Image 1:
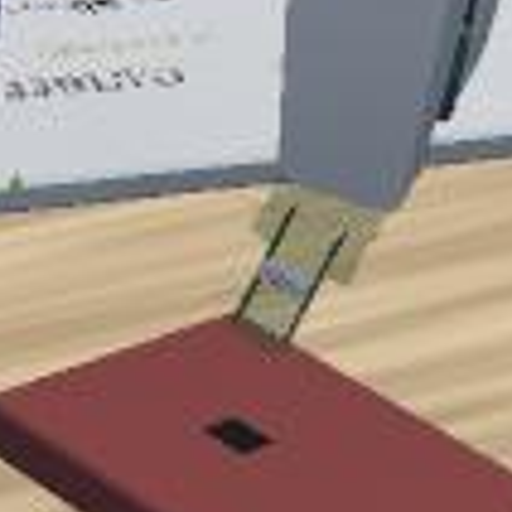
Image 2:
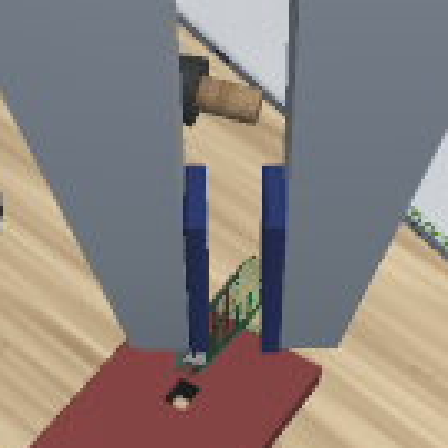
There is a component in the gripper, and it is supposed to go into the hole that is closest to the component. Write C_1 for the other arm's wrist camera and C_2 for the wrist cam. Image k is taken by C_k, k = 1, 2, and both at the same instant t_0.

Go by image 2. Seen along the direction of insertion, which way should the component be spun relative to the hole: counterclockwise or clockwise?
It should be spun clockwise.
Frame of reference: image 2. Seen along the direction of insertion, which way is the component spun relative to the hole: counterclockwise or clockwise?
It's spun counterclockwise.
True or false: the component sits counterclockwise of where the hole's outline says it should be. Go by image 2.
True.
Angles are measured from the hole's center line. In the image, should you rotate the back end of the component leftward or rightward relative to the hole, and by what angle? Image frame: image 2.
Leftward, 13°
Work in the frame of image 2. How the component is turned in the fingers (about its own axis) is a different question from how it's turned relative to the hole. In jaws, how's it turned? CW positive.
+10°
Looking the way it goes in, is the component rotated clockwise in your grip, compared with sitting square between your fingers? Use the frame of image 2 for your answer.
Yes
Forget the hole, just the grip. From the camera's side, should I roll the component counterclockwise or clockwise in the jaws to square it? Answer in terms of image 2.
counterclockwise
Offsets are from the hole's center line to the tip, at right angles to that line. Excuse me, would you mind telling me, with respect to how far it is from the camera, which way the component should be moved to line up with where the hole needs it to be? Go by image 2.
Farther from the camera
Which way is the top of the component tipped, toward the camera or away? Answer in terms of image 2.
toward
